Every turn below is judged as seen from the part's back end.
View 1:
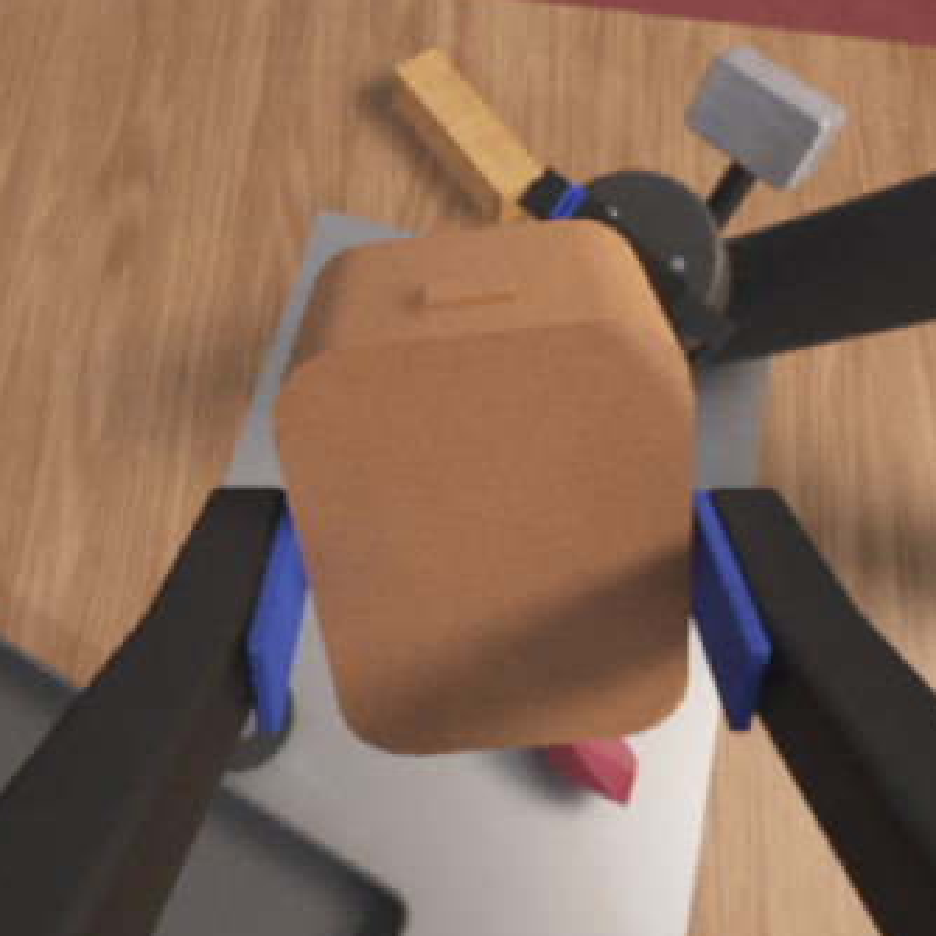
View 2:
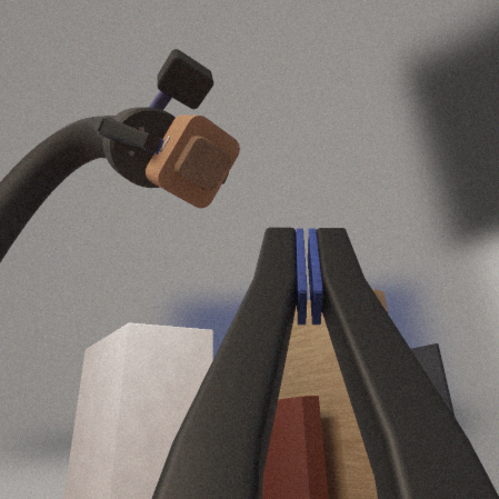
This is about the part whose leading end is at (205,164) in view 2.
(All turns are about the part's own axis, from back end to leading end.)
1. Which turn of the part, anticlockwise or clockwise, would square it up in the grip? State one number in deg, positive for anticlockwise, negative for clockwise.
-7
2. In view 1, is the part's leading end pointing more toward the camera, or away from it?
away
